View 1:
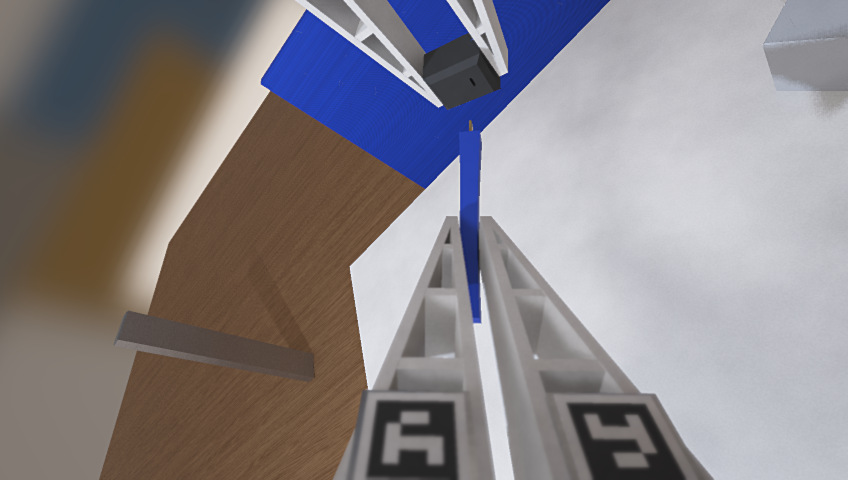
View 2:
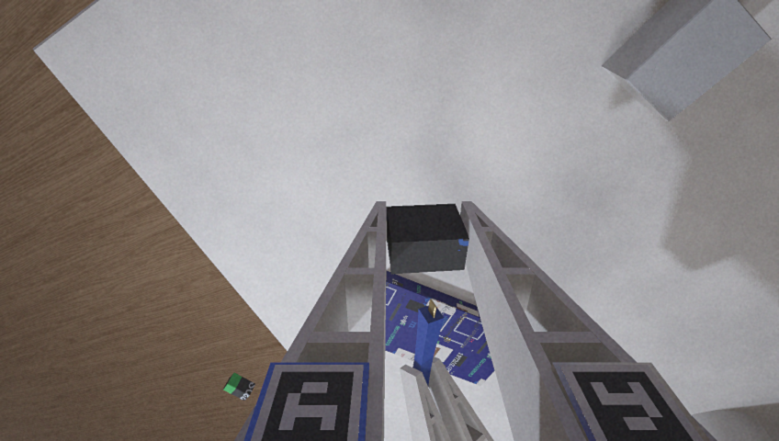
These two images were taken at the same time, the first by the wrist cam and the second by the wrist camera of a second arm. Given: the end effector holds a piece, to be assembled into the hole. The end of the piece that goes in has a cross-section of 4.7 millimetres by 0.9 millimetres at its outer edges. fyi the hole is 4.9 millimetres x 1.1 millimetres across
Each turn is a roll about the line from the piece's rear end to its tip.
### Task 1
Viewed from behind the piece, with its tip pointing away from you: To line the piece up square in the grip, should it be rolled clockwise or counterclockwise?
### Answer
Clockwise
